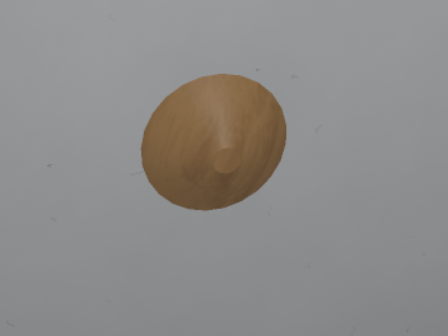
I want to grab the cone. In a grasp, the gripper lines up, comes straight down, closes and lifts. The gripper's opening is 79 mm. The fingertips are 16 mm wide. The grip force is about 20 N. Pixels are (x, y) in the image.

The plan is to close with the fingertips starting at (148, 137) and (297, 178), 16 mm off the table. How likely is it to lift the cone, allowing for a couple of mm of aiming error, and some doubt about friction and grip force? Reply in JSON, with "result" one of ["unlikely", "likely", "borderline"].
{"result": "unlikely"}
